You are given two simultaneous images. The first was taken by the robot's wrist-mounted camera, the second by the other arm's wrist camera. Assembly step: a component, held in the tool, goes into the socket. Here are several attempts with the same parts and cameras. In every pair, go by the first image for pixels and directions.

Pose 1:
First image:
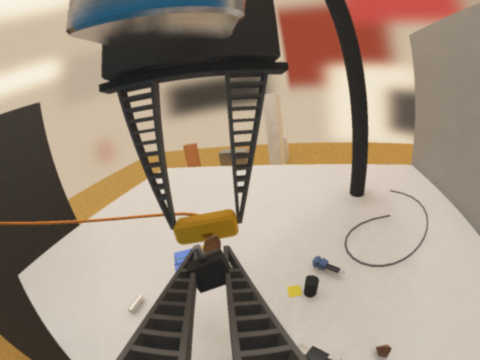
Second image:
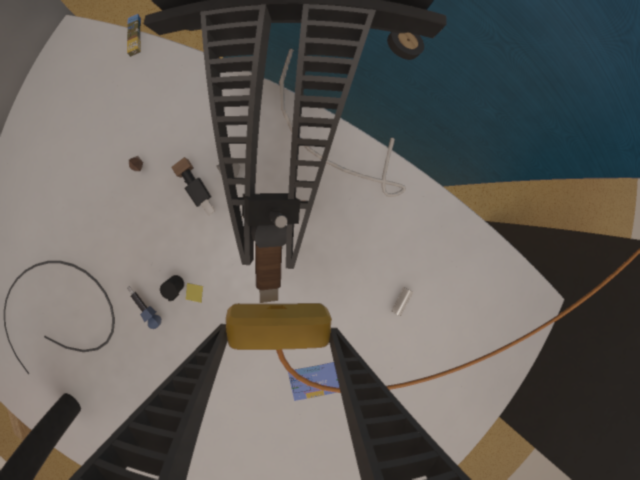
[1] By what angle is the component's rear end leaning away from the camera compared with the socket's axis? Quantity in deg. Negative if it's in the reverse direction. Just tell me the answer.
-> -2.0
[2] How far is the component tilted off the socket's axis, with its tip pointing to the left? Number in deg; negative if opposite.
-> -0.7
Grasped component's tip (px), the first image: (212,237)
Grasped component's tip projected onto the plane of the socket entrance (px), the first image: (212,235)

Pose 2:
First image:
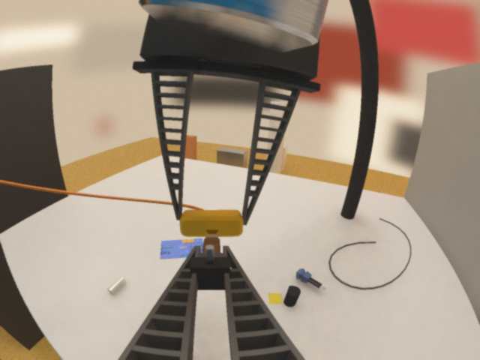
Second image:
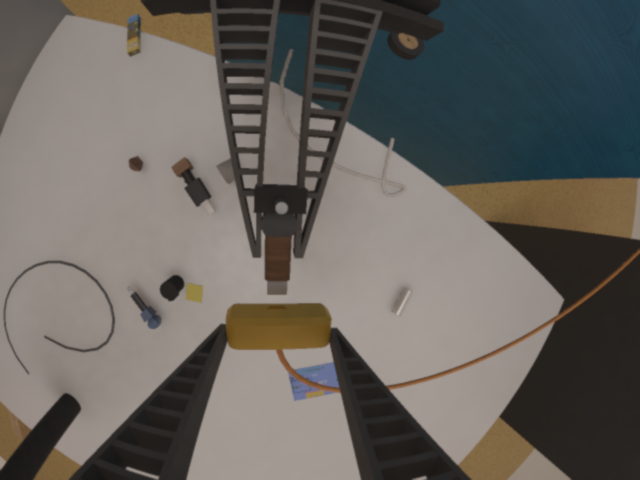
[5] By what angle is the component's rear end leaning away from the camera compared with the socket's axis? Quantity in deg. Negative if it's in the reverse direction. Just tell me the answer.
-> 0.0
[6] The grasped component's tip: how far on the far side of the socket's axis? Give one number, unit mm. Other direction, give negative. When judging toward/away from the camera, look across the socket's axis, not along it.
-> 0.0
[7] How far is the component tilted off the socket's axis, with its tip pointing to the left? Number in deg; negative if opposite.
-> 0.0
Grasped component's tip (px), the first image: (212,236)
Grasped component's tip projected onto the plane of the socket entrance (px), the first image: (212,231)

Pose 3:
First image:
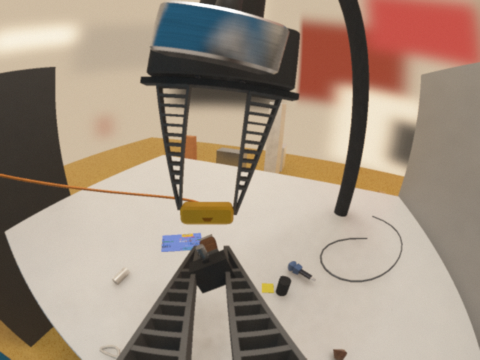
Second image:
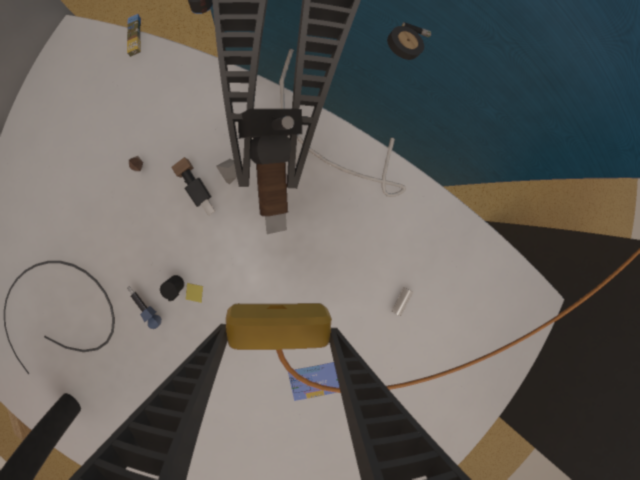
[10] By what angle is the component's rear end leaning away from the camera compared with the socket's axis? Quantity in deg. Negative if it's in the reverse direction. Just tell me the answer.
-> -3.5
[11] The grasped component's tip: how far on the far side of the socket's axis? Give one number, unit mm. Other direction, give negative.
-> -2.1
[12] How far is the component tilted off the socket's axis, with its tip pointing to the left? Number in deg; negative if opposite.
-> 5.9
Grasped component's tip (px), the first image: (207,237)
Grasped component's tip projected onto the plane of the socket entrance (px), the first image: (208,217)

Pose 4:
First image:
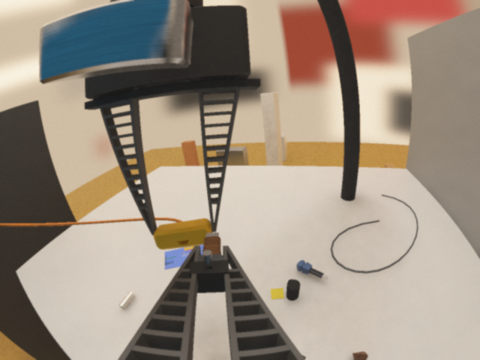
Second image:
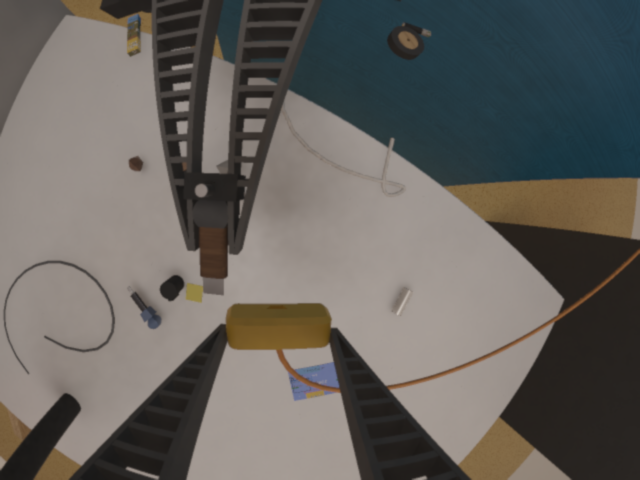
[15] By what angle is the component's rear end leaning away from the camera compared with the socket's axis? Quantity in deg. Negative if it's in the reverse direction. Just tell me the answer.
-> 5.6
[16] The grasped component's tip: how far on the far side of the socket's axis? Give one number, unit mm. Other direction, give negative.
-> -18.8
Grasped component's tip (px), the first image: (212,234)
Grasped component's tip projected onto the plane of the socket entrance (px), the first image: (213,227)

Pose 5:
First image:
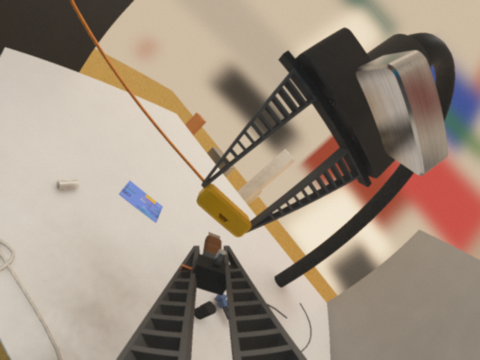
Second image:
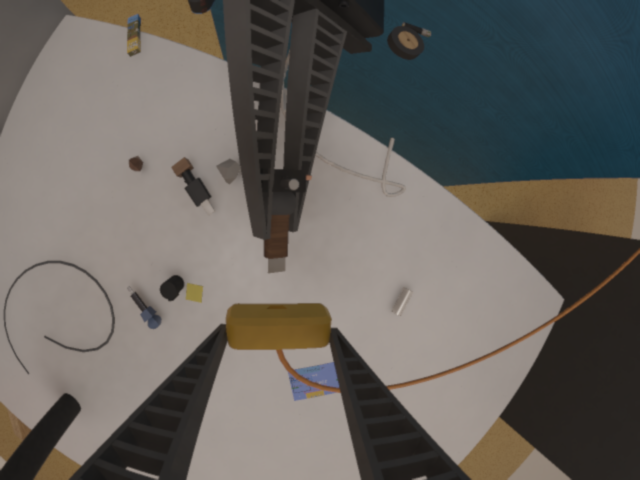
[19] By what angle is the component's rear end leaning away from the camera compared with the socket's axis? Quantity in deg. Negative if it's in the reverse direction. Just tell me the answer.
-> 2.4
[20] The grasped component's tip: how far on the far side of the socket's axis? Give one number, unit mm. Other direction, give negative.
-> 7.6
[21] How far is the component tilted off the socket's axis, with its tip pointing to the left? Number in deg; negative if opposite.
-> -2.1
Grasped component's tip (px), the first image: (213,235)
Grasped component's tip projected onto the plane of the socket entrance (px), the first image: (213,227)

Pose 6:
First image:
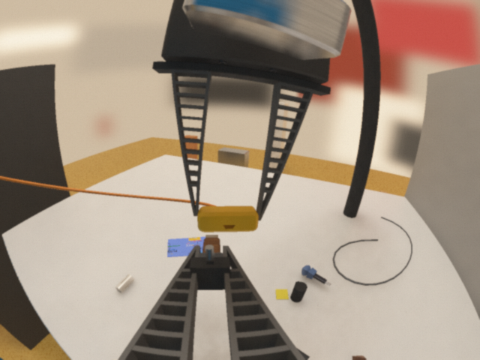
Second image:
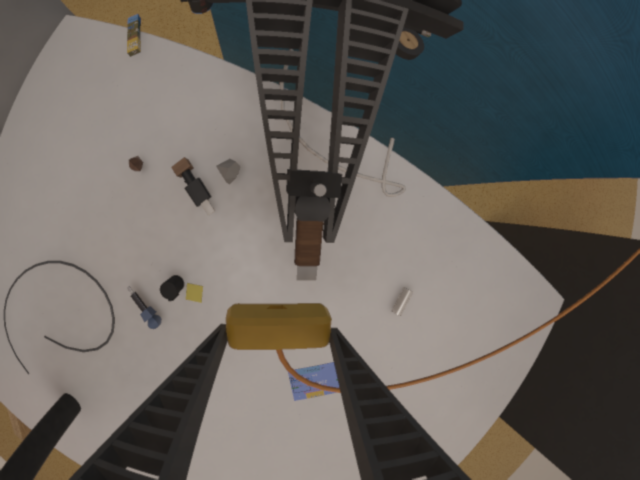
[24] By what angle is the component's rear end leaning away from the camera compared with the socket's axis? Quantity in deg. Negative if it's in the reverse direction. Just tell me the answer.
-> 0.0
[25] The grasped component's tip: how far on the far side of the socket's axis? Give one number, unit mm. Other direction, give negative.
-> 0.4
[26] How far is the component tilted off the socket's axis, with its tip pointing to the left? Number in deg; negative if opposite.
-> 0.0
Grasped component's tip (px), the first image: (212,236)
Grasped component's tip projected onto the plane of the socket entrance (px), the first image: (212,228)
